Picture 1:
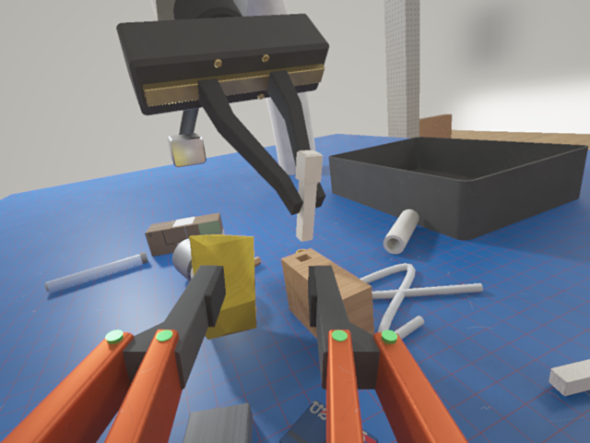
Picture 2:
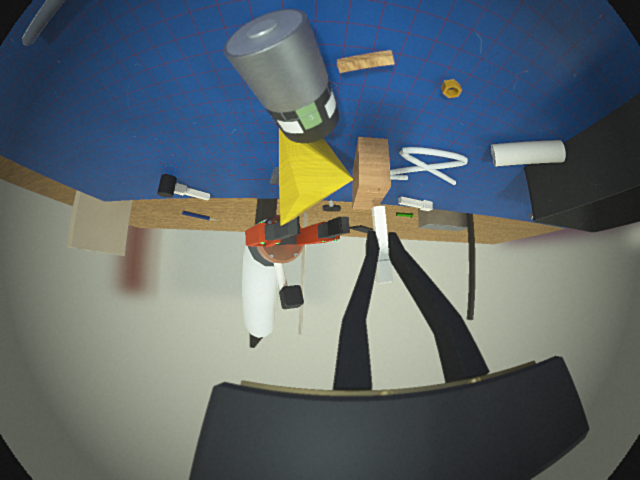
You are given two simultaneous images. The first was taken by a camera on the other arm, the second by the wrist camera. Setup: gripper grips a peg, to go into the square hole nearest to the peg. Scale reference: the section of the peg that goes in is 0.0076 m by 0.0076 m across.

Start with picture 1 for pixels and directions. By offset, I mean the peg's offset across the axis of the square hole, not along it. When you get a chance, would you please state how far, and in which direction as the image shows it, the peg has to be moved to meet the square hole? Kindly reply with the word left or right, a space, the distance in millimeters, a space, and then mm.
left 1.9 mm
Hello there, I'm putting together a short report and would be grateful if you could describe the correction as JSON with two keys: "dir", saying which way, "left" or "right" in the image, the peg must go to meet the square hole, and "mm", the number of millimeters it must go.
{"dir": "left", "mm": 1.9}
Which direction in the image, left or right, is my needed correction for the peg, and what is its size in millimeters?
Left, 1.9 mm
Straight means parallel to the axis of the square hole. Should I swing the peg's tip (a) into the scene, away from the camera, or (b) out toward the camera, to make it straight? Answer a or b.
b
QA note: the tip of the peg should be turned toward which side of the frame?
Right
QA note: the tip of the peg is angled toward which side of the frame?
Left
